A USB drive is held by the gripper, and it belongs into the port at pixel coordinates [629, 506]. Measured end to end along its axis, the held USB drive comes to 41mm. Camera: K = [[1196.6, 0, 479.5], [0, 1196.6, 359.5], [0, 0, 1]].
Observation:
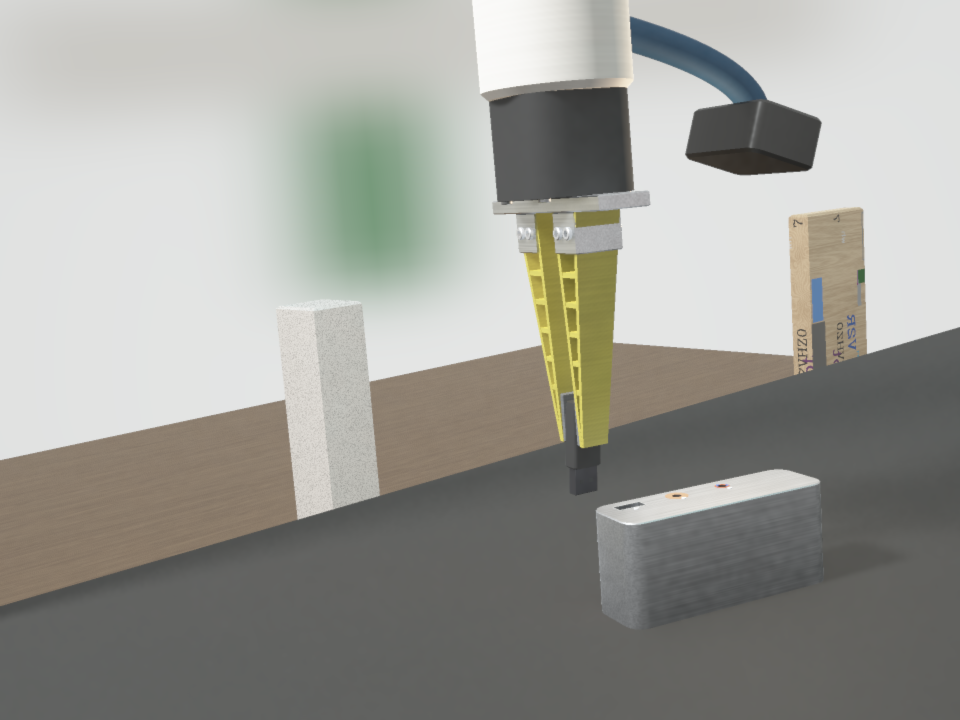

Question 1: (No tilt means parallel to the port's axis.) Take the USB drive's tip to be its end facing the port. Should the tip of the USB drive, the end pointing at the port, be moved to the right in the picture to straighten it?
Yes
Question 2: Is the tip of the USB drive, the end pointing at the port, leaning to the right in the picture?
No
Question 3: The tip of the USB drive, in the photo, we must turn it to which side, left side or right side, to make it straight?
right
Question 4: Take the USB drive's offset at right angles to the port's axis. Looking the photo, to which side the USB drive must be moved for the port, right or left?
Right
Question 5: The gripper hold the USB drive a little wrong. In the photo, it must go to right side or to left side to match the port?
Right side
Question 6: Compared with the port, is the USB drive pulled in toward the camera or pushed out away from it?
Pushed out
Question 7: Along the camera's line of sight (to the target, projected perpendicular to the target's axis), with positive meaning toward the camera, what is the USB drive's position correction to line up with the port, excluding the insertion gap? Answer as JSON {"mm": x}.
{"mm": 23.9}
